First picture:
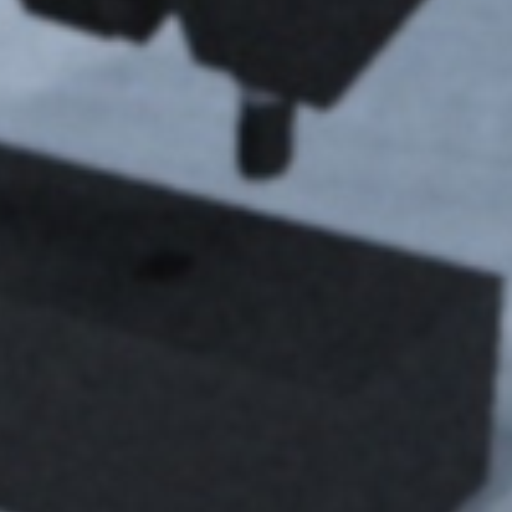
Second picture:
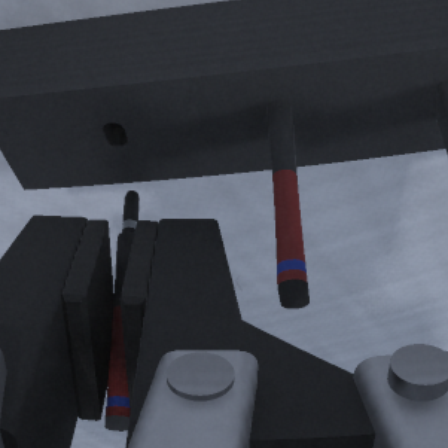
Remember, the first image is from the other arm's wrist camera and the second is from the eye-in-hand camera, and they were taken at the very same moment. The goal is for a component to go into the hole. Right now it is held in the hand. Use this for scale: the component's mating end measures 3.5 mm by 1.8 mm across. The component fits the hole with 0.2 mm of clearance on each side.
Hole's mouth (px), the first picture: (162, 265)
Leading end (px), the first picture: (264, 175)
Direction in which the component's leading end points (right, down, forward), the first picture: [-0.06, 0.93, 0.35]
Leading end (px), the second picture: (132, 196)
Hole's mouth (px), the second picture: (115, 135)
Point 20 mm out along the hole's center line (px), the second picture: (96, 294)
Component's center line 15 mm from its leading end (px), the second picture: (124, 308)
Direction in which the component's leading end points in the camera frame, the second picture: [-0.02, -0.68, 0.73]
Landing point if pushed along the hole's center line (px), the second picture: (133, 184)
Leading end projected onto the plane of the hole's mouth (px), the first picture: (262, 207)

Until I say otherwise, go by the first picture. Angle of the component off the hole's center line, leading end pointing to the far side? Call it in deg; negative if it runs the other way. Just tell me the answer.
-1

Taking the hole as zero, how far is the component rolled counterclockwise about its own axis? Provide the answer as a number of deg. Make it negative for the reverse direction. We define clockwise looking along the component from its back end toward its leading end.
-18

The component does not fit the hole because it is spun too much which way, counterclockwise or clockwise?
clockwise

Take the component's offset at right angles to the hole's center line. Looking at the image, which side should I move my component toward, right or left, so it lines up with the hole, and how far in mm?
Left, 5 mm

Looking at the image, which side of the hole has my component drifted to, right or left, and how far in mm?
Right, 5 mm

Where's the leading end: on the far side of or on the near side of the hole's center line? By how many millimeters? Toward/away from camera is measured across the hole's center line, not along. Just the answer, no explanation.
Far side, 8 mm

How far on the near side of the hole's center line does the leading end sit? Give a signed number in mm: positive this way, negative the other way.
-8

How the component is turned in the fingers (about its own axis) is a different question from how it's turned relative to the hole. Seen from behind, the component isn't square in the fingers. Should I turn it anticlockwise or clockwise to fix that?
anticlockwise

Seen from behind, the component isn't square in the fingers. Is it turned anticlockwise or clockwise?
clockwise
